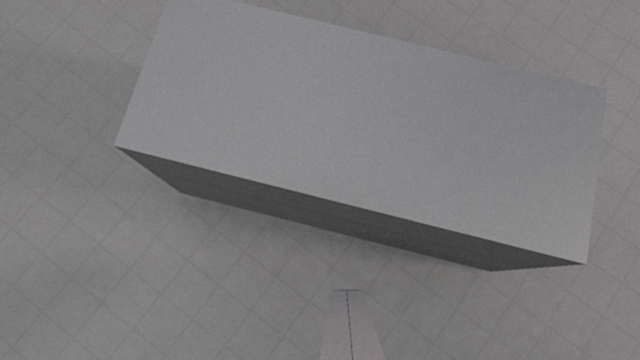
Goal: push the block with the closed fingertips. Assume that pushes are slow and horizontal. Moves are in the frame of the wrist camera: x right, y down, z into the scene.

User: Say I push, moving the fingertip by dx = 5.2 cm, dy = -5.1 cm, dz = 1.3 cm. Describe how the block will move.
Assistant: It slides, and turns counterclockwise by about 30° (seen from above).

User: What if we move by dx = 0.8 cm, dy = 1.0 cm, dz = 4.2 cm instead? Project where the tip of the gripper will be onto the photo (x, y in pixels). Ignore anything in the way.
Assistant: (359, 297)

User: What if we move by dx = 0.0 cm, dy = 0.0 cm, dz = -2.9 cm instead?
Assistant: (352, 333)

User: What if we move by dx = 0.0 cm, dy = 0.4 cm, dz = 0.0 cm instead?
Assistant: (345, 315)

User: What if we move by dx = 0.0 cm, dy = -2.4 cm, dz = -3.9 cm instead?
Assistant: (355, 231)
